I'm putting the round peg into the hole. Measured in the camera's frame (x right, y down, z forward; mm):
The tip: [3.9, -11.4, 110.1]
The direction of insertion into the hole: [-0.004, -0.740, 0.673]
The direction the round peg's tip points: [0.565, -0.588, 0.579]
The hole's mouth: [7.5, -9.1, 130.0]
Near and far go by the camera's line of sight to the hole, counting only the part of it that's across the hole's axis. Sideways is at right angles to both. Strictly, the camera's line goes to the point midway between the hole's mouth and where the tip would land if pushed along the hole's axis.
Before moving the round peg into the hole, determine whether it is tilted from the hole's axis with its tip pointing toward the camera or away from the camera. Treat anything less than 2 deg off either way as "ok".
away
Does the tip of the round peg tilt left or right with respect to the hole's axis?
right
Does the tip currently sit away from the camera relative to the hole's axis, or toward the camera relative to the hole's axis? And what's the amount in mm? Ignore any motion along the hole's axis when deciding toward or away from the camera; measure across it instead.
toward, 16.5 mm
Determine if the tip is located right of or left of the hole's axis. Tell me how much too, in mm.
left, 2.5 mm
